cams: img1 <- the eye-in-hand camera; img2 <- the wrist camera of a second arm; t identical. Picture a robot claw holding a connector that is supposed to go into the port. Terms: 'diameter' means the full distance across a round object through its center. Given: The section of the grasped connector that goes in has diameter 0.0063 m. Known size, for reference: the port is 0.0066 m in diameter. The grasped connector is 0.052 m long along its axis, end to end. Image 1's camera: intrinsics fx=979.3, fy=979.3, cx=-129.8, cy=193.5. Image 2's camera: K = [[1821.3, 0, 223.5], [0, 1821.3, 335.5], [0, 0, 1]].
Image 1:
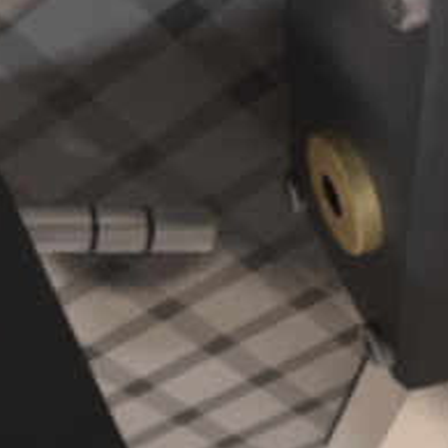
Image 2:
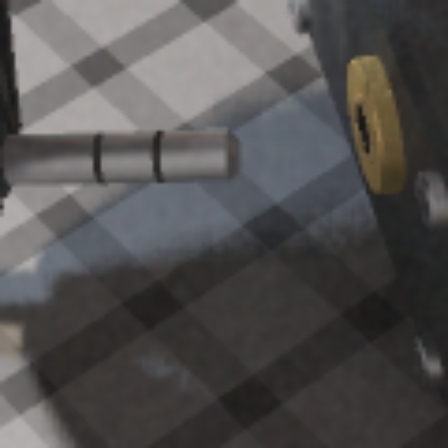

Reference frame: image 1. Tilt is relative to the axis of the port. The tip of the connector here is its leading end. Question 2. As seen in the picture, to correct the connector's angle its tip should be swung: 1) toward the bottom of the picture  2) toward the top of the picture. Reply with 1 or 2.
2

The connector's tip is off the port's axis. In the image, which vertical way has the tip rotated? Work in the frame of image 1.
Down
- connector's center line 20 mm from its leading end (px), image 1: [68, 228]
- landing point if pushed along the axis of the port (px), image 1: [331, 195]
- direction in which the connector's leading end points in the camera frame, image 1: [1.00, 0.00, 0.00]
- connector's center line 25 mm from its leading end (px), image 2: [41, 159]

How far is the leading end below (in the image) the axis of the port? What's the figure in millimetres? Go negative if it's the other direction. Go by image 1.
0

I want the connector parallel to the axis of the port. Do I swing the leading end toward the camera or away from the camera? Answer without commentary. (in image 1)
toward
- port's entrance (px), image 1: [331, 194]
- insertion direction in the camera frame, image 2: [0.97, -0.21, 0.08]
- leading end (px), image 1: [213, 228]
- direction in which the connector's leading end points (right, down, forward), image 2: [0.98, 0.00, -0.20]
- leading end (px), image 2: [237, 155]
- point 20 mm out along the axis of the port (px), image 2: [204, 161]
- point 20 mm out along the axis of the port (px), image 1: [183, 236]
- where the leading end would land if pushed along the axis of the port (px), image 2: [363, 128]
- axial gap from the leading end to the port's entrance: 16 mm
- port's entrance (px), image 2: [363, 128]

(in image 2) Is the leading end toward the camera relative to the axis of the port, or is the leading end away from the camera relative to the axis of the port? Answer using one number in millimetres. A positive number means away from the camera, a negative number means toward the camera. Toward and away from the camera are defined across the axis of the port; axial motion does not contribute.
0
